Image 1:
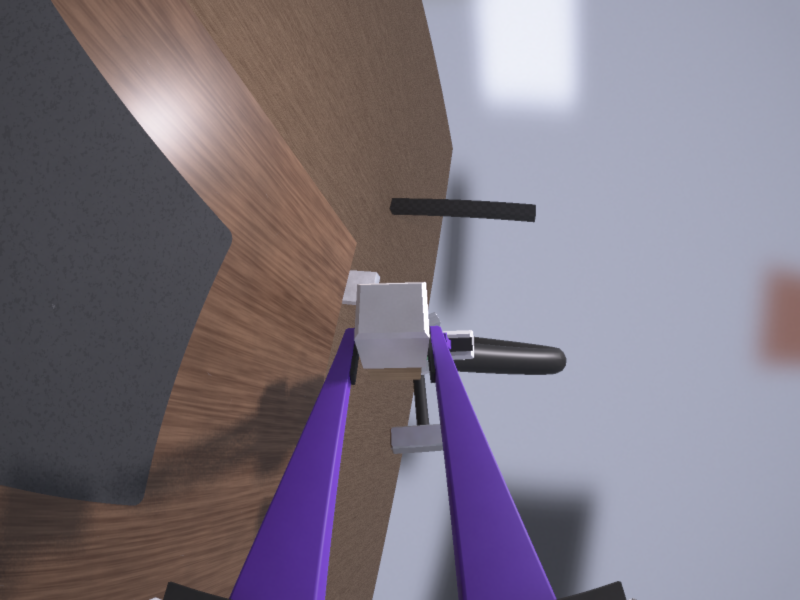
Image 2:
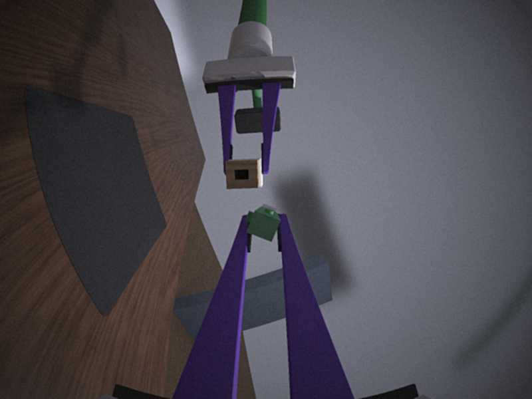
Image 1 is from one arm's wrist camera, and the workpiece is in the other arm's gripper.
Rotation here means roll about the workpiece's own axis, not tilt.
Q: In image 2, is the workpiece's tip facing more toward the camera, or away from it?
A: away

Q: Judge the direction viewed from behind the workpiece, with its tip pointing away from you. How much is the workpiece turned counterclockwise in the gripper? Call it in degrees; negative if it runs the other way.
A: -23.0
